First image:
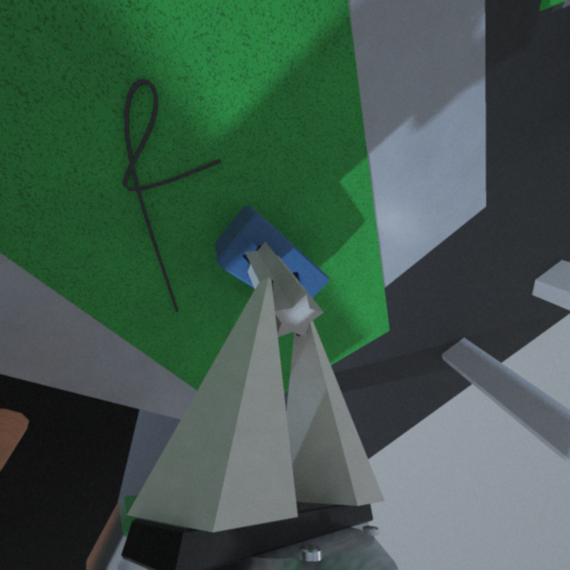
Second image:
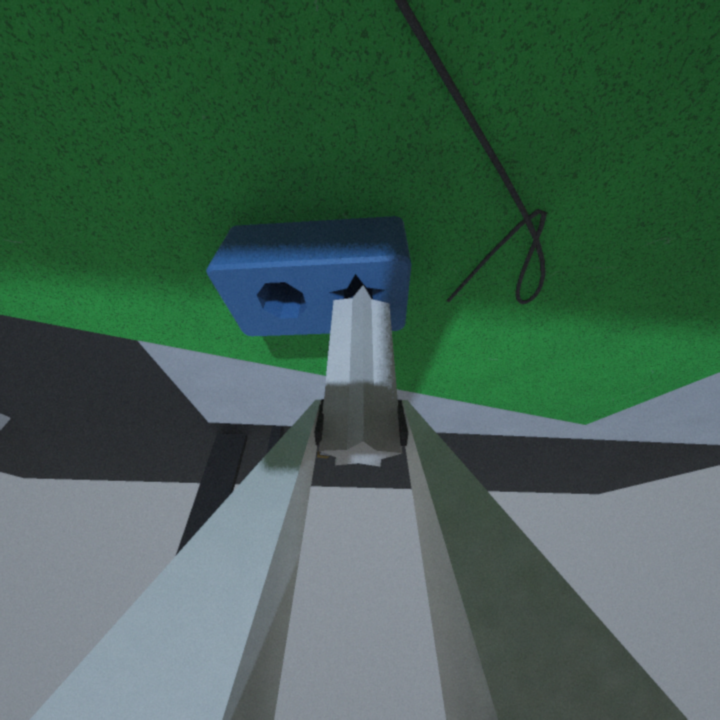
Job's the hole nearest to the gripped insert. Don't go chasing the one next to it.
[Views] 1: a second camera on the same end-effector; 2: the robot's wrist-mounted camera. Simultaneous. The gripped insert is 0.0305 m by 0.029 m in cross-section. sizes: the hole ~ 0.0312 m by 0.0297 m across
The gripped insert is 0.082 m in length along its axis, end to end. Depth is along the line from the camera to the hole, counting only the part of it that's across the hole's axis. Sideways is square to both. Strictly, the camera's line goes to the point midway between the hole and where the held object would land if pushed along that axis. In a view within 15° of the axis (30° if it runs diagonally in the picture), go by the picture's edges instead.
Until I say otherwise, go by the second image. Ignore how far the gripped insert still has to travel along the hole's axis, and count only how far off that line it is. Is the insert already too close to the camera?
No
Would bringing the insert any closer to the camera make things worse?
No
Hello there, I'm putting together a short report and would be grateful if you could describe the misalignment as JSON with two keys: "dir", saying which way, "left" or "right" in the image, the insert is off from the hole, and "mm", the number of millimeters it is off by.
{"dir": "right", "mm": 2.0}
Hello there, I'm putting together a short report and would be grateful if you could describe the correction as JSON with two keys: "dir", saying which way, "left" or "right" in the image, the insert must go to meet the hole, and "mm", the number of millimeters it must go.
{"dir": "left", "mm": 2.0}
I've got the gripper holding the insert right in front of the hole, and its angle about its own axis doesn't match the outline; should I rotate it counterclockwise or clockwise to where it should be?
Rotate it 7° counterclockwise.
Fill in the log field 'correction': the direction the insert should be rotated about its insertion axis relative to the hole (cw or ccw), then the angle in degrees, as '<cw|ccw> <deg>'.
ccw 7
